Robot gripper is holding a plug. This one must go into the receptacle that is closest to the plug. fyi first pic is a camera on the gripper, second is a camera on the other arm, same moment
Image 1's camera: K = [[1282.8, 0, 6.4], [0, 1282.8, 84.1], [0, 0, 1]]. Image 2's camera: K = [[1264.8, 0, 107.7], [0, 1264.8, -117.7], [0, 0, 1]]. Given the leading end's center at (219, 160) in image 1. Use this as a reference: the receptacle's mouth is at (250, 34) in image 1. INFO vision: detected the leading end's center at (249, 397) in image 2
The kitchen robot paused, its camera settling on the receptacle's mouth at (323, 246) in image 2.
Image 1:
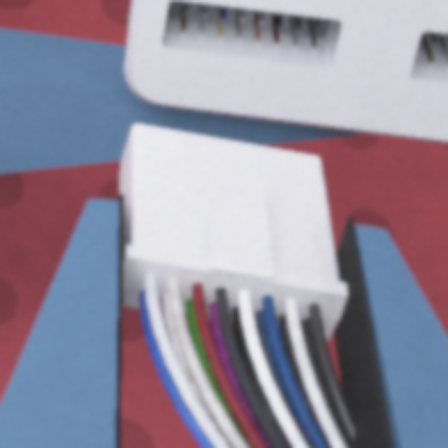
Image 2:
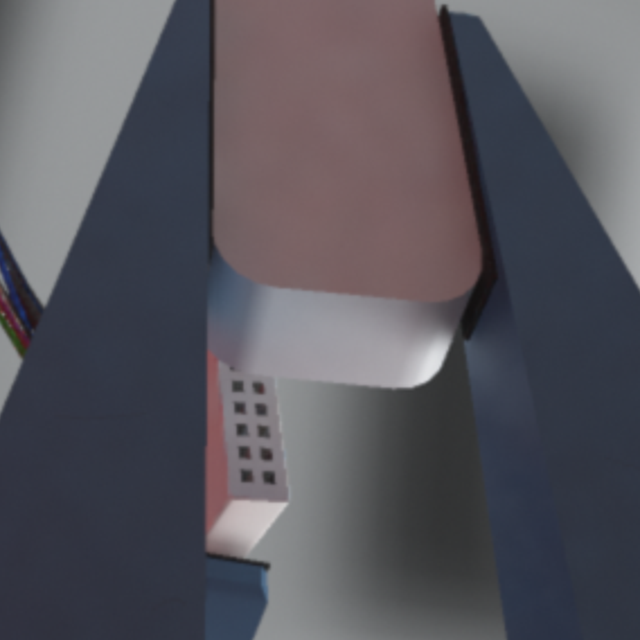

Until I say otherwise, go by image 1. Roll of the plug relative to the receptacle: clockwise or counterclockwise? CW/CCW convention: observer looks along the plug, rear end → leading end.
clockwise
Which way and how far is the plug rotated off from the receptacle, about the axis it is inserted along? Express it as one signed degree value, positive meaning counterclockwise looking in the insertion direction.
-6°
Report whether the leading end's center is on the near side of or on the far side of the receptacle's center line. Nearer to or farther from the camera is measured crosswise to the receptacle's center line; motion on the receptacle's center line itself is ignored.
far side
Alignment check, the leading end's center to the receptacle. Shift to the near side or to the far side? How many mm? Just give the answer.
4.5 mm to the near side
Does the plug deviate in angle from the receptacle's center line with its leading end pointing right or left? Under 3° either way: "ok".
ok
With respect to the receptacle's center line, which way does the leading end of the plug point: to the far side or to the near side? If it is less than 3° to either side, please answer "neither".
near side
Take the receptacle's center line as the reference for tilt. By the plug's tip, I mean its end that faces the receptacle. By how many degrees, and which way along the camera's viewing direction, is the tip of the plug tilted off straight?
10° toward the camera
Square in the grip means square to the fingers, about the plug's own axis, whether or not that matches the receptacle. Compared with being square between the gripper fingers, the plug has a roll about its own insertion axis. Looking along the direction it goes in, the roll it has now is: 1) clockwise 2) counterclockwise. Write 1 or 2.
1
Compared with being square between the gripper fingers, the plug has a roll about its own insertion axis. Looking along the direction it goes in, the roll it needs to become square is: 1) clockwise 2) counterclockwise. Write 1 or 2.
2
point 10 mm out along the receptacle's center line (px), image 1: (253, 64)
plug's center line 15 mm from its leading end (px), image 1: (224, 237)
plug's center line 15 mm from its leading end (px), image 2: (219, 444)
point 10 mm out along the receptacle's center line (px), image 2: (311, 291)
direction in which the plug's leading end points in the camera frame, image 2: [0.21, -0.72, -0.66]
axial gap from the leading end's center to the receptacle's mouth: 29.3 mm
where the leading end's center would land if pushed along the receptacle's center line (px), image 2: (280, 274)
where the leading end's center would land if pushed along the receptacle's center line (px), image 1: (215, 61)
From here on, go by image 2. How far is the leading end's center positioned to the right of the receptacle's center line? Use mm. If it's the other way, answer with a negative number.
-4.2
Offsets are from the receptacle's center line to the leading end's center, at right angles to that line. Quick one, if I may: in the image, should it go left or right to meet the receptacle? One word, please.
right
